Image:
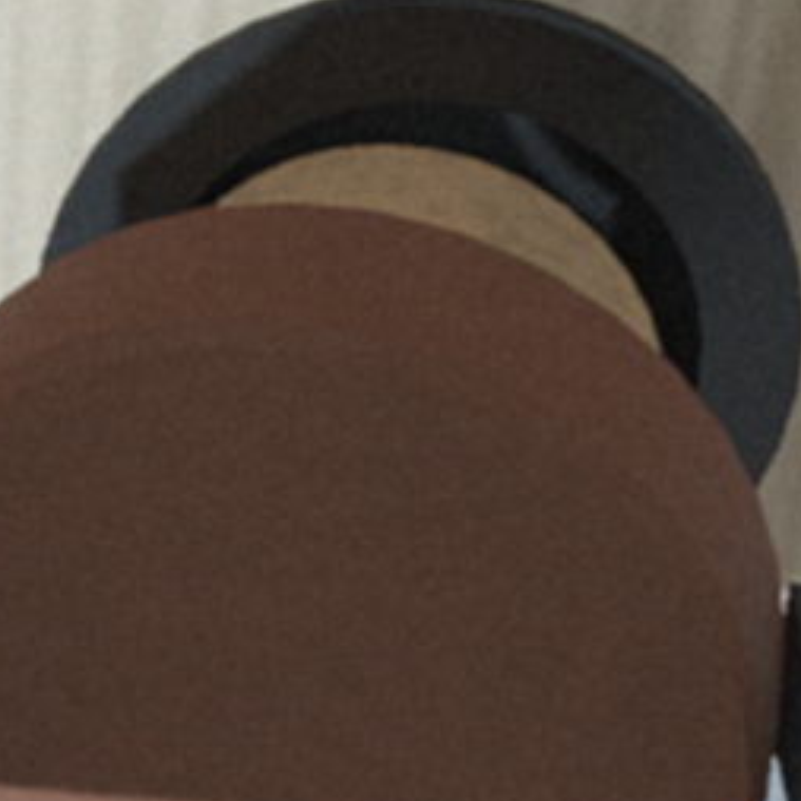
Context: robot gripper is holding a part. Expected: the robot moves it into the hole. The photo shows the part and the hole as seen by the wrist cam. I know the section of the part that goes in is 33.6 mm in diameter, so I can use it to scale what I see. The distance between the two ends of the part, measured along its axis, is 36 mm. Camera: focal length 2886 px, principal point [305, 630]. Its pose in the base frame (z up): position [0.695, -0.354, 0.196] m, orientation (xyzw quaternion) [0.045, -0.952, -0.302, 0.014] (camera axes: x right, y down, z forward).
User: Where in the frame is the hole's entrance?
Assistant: [417, 362]
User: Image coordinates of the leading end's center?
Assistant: [401, 386]
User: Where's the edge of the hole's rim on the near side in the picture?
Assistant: [403, 101]
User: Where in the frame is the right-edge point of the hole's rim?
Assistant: [702, 345]
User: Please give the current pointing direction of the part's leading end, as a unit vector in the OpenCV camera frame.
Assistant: [0.19, -0.56, 0.81]
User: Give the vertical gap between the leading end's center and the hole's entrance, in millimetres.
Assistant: 3.0
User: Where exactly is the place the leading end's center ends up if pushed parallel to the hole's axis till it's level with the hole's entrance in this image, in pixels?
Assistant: [400, 360]
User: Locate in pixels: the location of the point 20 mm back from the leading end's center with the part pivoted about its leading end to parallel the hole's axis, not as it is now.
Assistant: [412, 578]
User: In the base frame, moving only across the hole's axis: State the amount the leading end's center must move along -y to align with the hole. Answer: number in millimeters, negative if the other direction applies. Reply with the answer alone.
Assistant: -0.1
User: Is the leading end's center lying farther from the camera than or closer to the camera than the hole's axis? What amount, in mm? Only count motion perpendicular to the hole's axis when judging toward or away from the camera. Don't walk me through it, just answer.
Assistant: 0.2 mm closer
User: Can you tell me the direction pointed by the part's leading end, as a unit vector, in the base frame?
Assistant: [-0.19, -0.01, -0.98]
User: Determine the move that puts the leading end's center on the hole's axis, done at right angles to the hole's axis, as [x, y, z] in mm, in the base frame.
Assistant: [-1.0, 0.1, 0.0]
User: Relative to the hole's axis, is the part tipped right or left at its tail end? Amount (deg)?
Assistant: 11 degrees left
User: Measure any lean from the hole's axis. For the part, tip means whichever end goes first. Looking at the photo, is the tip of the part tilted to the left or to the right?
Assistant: To the right.
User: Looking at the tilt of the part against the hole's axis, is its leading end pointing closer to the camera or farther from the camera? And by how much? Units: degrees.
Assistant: 1 degree farther
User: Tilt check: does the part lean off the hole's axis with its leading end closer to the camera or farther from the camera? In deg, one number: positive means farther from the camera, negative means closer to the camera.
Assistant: 1
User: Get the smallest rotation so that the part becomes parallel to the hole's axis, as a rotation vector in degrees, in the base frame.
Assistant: [1, -11, 0]
